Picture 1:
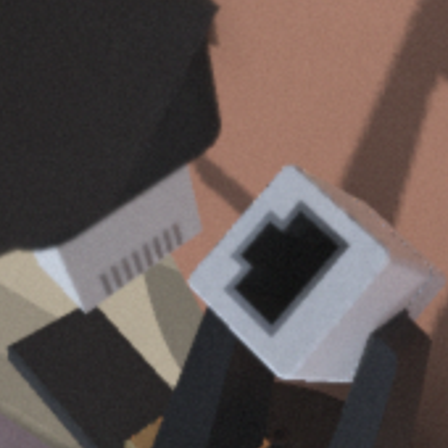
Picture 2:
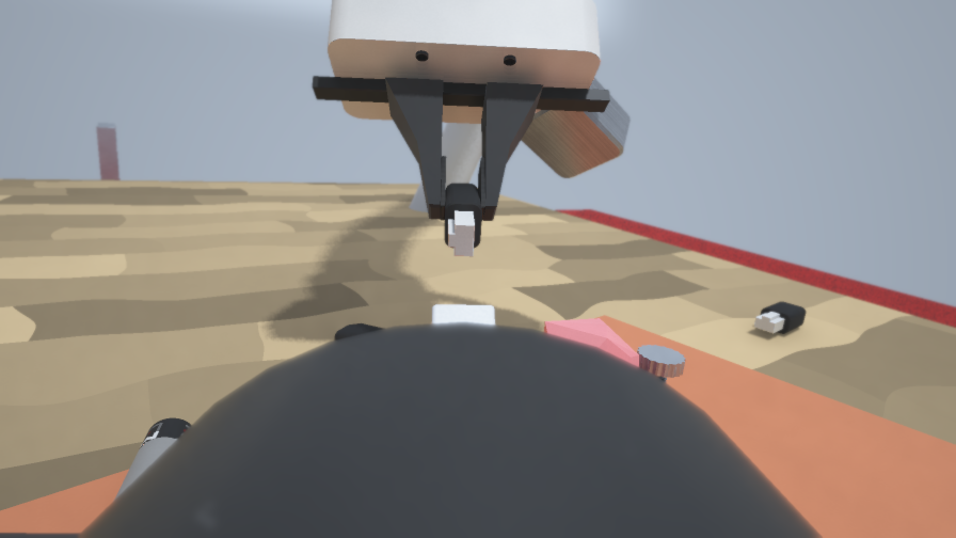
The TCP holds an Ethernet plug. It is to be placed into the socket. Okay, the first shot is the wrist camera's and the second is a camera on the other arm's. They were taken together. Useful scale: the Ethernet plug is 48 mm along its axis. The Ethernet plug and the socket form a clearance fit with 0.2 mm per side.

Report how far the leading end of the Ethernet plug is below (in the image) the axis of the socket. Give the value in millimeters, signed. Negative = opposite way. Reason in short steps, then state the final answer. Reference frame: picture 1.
Tip at (123, 248), socket at (286, 267)
Gap along the axis ≈ 30.2 mm
Pushed straight in, it lands at (277, 287)
Its miss has a component of 21.9 px toward the bottom of the picture
Scale that way ≈ 8.72 px/mm
Offset = 21.9 / 8.72 = 2.5 mm
Answer: 2.5

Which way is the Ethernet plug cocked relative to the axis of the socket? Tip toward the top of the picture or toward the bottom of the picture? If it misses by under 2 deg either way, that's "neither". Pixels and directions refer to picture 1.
down

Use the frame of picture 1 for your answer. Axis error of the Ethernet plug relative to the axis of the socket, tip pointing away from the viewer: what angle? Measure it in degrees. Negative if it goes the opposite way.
13

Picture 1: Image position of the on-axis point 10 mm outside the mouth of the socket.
(245, 255)

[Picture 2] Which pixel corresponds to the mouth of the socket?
(462, 320)

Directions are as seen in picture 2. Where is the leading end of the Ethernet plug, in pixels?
(464, 240)

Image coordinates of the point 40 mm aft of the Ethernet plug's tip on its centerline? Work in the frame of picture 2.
(461, 205)

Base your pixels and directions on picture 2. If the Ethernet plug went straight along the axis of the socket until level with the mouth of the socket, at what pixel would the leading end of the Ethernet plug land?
(465, 316)

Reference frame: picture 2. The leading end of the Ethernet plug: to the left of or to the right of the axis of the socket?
right
